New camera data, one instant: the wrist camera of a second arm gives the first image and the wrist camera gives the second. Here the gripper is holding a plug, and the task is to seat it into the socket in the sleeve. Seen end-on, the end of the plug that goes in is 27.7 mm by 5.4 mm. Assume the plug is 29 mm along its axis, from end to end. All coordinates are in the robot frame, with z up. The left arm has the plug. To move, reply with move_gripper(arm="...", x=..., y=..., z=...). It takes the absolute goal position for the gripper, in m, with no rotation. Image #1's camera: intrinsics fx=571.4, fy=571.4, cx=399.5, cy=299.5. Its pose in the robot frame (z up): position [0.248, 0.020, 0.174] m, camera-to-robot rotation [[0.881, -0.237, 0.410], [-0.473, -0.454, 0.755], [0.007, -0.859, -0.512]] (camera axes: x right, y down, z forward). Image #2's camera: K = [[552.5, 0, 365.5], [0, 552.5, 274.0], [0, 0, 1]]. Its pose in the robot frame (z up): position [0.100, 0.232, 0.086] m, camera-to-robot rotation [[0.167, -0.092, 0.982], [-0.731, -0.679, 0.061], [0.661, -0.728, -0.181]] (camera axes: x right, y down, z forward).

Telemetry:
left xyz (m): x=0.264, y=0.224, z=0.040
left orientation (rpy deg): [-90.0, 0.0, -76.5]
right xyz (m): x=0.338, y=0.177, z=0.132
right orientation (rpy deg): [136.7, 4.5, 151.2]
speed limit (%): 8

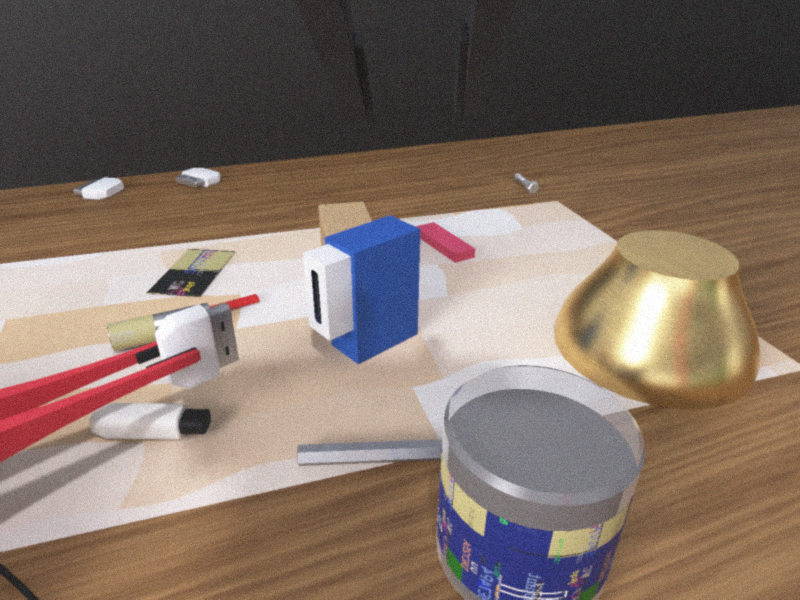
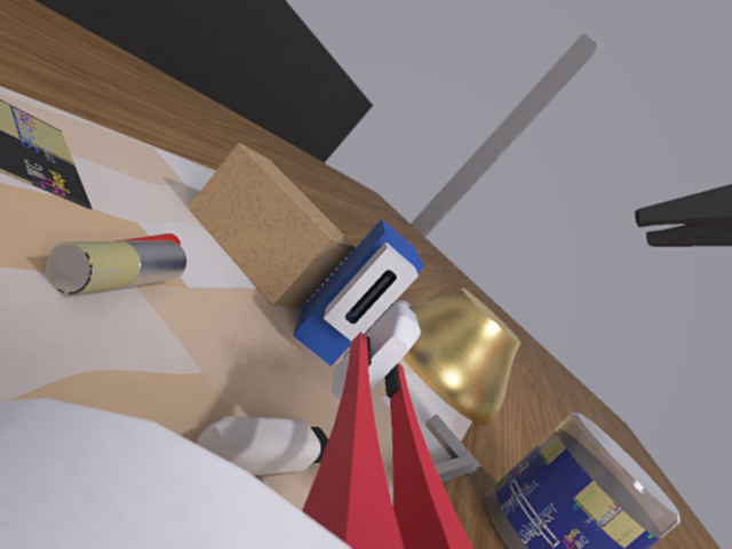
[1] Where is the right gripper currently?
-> x=0.338, y=0.177, z=0.132
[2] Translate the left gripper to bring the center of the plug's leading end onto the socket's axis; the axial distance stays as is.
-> move_gripper(arm="left", x=0.264, y=0.224, z=0.040)
